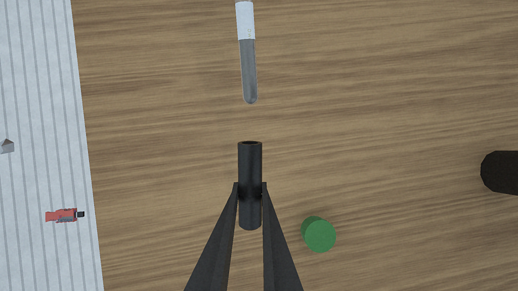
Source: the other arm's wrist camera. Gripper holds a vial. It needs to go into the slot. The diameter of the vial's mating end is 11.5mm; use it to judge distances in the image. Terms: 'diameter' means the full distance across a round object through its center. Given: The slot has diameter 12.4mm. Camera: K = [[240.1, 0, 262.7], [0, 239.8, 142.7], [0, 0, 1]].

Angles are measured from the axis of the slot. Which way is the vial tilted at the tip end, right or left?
Right
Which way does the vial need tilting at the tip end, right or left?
Left
